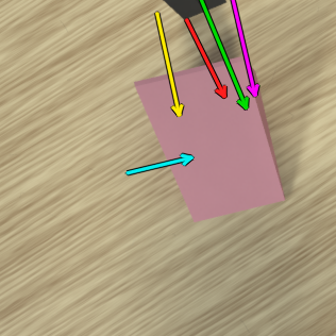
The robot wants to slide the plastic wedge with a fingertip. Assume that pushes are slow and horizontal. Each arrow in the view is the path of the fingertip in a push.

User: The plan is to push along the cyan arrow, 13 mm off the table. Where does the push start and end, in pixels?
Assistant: From [127, 172] to [191, 157]

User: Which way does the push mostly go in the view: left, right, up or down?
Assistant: right

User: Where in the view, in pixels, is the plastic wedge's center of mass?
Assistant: [215, 126]

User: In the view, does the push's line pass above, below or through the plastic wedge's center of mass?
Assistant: Below it

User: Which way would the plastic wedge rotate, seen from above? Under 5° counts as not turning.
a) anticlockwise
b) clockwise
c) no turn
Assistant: a
